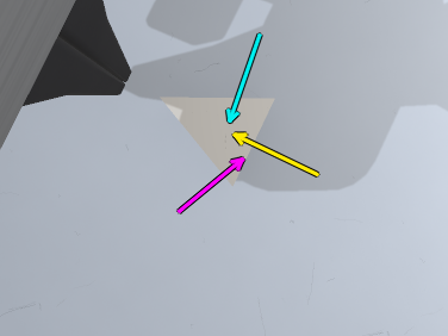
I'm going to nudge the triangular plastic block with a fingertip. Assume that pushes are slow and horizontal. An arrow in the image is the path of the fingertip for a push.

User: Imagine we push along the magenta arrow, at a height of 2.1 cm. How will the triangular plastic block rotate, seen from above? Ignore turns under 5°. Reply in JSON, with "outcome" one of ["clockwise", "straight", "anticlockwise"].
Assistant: {"outcome": "anticlockwise"}
